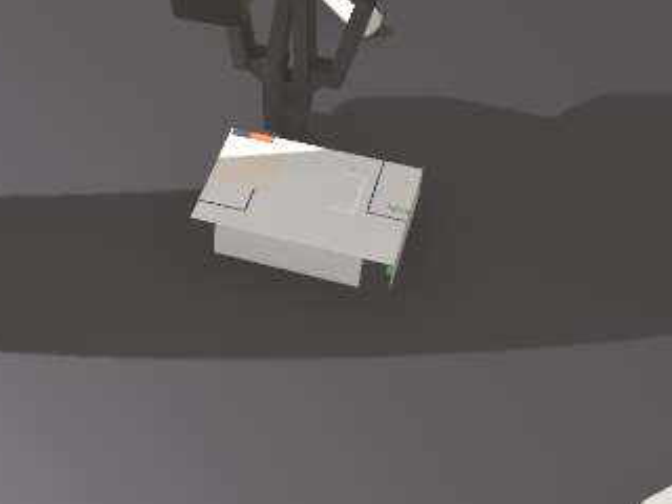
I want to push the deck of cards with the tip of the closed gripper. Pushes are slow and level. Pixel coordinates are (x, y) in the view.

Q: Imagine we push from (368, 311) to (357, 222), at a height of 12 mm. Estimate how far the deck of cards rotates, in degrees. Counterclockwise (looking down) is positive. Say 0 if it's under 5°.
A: 18
